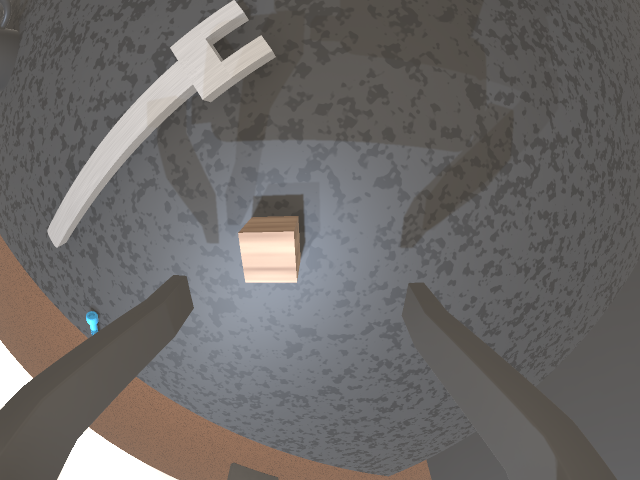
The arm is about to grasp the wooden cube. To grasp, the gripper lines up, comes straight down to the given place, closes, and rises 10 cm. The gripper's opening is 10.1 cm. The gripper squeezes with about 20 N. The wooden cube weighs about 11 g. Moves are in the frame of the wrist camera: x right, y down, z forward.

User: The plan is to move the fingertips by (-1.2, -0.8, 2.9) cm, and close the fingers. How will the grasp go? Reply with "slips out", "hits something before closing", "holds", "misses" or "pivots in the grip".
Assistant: holds

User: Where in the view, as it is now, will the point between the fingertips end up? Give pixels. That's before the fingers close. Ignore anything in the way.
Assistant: (277, 273)

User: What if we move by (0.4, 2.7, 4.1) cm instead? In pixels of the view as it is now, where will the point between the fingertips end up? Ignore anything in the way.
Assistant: (308, 328)

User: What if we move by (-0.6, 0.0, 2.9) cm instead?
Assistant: (287, 287)
